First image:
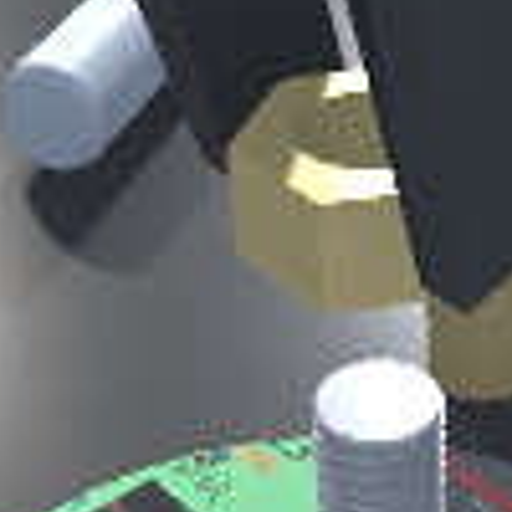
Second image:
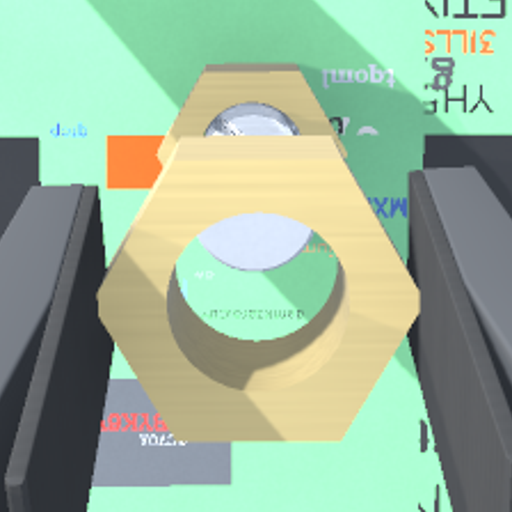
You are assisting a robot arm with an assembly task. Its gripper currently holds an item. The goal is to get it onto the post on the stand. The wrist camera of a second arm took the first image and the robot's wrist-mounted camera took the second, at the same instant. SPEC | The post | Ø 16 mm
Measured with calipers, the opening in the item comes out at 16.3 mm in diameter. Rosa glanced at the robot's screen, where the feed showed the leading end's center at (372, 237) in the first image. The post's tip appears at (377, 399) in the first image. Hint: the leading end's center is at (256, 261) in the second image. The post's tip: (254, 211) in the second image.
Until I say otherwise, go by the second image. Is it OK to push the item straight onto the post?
Yes. It's lined up and straight, so push it straight on.

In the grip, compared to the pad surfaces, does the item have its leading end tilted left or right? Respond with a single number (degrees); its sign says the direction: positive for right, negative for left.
0

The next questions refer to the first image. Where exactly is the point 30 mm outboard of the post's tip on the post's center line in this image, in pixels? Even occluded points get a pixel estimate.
(371, 181)

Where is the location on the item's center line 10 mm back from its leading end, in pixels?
(370, 158)

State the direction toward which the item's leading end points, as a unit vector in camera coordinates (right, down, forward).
[-0.04, 0.74, 0.67]

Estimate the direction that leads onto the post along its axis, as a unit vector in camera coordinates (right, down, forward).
[-0.04, 0.74, 0.67]

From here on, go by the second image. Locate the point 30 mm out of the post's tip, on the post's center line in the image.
(257, 282)

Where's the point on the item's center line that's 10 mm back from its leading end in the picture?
(257, 291)

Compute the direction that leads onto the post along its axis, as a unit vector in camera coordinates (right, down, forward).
[-0.01, -0.12, 0.99]

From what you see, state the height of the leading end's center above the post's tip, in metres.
0.0228 m

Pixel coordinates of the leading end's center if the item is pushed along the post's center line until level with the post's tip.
(254, 211)

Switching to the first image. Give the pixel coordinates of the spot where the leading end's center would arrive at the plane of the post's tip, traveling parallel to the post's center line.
(377, 399)
